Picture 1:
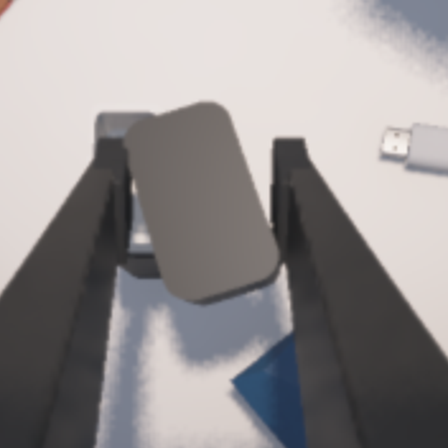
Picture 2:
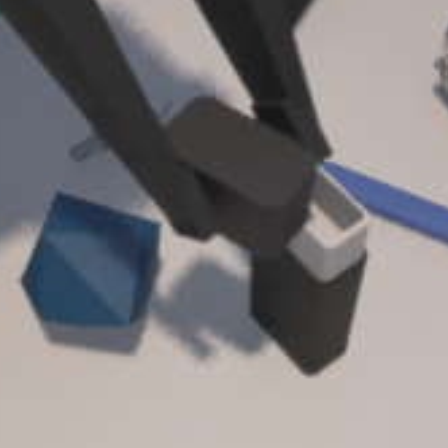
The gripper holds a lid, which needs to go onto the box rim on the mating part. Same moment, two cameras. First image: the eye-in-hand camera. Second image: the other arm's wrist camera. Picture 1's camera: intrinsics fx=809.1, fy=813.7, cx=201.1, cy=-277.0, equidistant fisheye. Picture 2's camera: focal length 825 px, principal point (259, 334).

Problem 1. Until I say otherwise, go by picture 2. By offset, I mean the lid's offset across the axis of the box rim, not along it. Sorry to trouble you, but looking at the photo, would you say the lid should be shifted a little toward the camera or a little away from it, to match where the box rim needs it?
away
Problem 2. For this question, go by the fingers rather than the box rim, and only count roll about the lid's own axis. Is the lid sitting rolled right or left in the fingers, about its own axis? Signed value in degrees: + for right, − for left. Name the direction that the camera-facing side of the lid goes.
17
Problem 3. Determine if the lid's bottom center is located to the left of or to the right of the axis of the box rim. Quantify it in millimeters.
left, 17.7 mm
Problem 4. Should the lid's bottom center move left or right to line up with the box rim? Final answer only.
right
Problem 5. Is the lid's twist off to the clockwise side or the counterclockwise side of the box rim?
counterclockwise
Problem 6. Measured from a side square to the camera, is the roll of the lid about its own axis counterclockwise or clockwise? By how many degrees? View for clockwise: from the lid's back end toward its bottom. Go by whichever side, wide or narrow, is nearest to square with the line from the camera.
clockwise, 33°
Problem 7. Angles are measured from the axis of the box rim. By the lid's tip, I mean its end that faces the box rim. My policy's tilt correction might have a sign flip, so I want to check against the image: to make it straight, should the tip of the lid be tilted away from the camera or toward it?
The tip should be tilted away from the camera.
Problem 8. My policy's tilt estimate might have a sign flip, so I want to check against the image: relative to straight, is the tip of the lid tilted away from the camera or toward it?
The tip is tilted toward the camera.
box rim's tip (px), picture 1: (124, 171)
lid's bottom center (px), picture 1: (210, 215)
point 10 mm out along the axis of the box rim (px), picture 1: (116, 160)
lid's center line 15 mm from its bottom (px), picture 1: (200, 202)
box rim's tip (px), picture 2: (312, 195)
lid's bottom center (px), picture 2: (234, 204)
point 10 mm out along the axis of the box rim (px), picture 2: (315, 168)
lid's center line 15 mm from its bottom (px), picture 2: (236, 160)
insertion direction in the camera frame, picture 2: [-0.01, 0.46, 0.89]
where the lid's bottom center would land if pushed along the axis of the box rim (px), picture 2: (235, 207)
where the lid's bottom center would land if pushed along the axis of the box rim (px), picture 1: (210, 216)
